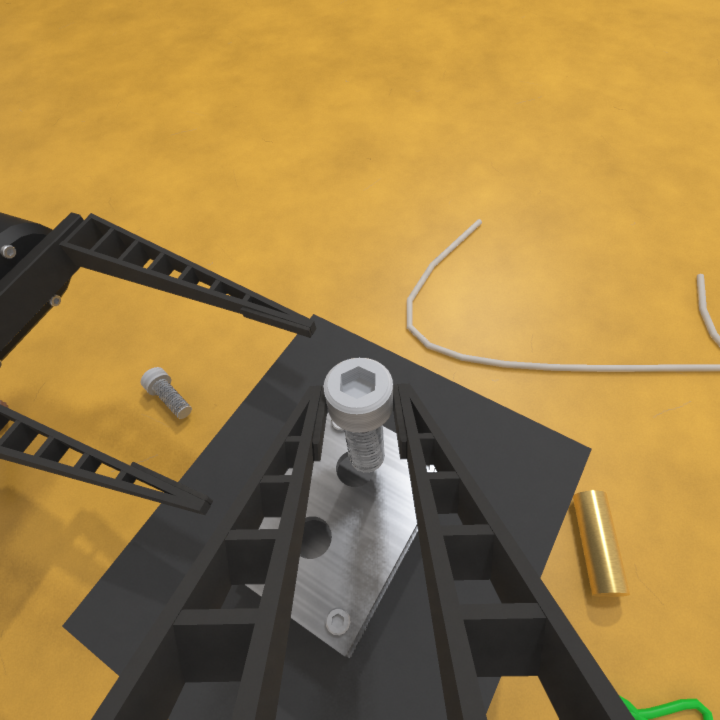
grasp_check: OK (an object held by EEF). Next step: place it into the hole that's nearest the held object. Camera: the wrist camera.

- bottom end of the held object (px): x=366, y=456
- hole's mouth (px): x=355, y=468
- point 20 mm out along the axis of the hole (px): x=351, y=441
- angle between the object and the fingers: 59 degrees
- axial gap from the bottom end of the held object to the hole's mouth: 8.5 mm
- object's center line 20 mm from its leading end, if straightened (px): x=364, y=427
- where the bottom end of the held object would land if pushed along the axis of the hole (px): x=367, y=467
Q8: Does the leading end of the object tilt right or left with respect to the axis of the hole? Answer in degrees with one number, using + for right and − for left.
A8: 1
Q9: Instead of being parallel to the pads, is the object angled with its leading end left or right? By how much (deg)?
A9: 3 degrees right
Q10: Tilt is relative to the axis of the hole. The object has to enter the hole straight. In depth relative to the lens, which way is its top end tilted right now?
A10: Away from the lens
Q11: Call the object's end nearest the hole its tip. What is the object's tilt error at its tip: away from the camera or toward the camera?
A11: The tip is off by 7° toward the camera.
